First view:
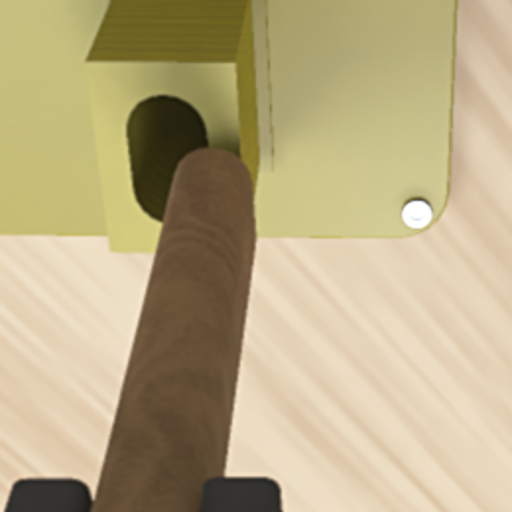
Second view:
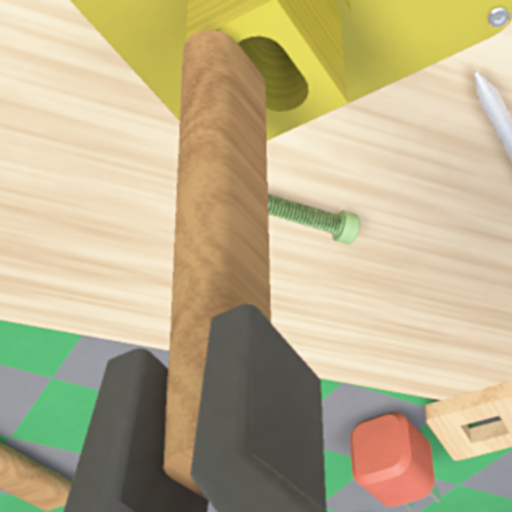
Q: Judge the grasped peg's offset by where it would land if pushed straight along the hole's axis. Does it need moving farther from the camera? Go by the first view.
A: No.

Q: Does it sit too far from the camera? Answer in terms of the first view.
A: Yes.

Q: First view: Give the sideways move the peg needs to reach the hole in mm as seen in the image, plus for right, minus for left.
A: -7.8 mm
